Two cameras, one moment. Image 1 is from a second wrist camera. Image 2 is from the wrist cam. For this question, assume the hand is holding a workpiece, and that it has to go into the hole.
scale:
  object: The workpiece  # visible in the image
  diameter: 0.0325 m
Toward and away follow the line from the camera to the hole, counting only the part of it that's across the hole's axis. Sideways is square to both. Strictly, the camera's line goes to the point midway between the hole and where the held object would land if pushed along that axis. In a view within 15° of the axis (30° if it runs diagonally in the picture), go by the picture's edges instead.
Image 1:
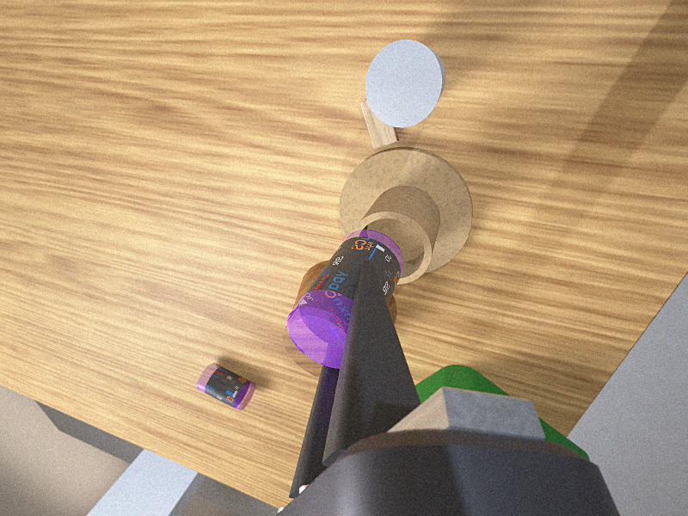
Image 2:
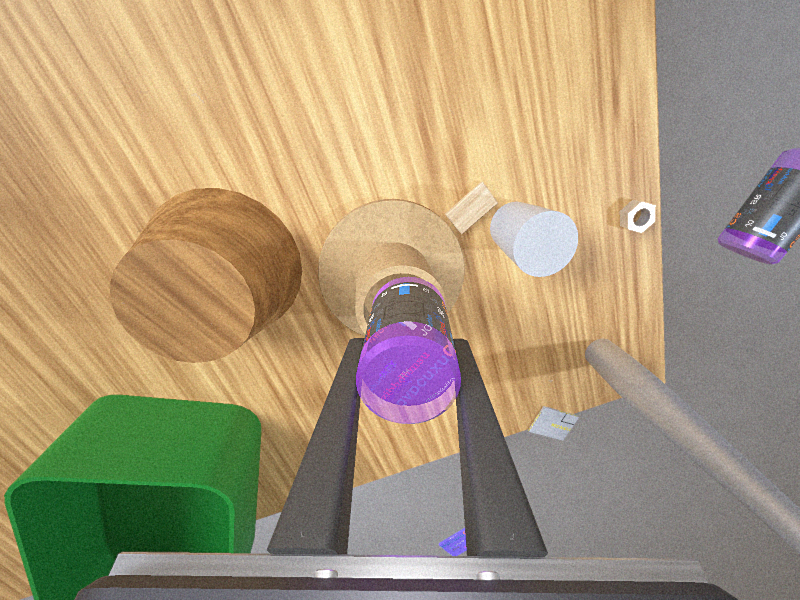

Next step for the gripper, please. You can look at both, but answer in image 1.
Swing the workpiece's rear end 7° towards the camera, pivoting on its leading end. Move the workpiece 0.6 cm right and 0.2 cm away from the camera. Then push it straight in.
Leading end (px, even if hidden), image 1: [373, 255]
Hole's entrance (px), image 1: [389, 250]
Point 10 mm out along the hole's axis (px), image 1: [385, 259]
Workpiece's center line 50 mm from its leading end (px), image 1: [331, 328]
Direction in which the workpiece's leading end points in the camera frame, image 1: [0.38, -0.59, 0.71]
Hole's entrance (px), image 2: [401, 309]
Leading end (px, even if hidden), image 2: [408, 310]
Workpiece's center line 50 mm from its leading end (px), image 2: [408, 372]
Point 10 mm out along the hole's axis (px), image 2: [403, 317]
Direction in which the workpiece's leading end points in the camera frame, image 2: [0.01, -0.40, 0.91]
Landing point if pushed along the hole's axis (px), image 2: [405, 297]
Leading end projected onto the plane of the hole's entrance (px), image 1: [380, 242]
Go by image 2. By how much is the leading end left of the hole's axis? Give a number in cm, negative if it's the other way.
-0.3
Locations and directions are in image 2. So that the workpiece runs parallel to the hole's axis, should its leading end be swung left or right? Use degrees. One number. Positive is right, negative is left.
-7
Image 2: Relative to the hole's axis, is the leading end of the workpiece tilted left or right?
Right
